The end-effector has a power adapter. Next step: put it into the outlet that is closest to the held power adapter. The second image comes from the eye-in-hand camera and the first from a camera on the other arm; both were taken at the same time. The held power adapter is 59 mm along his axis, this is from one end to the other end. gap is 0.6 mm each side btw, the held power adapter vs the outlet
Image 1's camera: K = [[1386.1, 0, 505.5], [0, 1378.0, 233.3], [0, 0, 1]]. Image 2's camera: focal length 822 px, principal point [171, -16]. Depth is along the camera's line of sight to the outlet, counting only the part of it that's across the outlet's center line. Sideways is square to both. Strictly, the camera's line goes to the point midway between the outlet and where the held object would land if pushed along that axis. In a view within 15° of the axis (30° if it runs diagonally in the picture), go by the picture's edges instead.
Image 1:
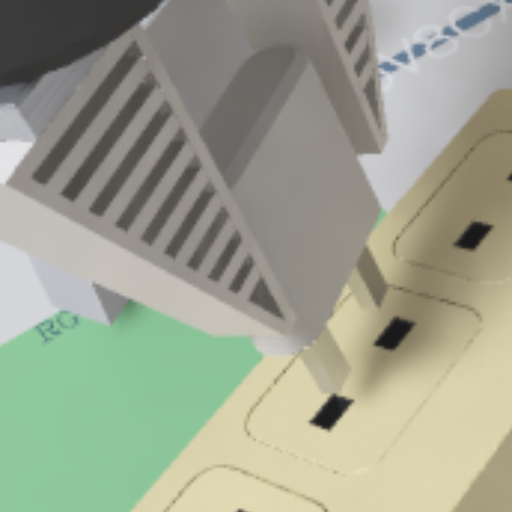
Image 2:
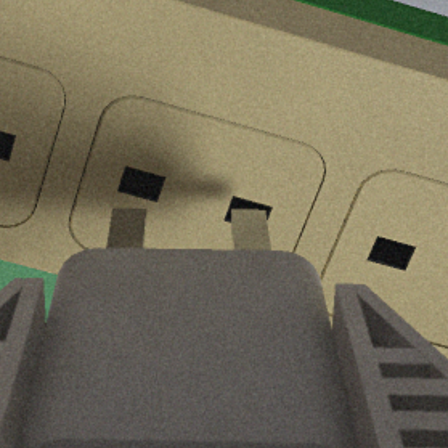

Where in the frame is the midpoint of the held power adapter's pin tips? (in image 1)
[357, 340]

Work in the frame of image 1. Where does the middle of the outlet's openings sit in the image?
[363, 372]

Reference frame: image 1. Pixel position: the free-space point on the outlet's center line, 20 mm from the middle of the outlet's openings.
[326, 305]

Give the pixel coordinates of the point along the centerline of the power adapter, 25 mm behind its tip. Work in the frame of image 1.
[309, 252]

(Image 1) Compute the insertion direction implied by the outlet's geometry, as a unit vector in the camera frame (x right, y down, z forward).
[0.29, 0.71, 0.64]

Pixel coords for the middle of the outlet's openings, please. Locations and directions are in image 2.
[195, 199]

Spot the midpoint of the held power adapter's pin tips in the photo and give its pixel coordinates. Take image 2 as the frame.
[188, 216]

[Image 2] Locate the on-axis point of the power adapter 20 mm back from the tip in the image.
[188, 287]

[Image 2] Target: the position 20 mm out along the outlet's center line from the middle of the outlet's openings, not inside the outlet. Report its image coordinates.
[195, 263]

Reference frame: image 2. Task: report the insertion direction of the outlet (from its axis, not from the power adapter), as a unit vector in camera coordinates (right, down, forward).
[0.03, -0.31, 0.95]

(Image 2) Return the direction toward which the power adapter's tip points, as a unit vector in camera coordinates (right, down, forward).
[0.02, -0.31, 0.95]

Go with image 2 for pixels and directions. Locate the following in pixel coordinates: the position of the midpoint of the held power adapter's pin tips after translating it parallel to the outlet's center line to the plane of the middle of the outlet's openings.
[189, 191]

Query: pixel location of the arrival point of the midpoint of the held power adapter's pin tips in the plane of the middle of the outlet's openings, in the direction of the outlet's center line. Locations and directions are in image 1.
[372, 367]

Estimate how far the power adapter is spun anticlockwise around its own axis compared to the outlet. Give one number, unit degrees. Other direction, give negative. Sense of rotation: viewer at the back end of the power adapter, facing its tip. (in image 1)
17

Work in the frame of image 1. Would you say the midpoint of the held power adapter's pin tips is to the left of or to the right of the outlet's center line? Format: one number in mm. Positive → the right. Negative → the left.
2.0
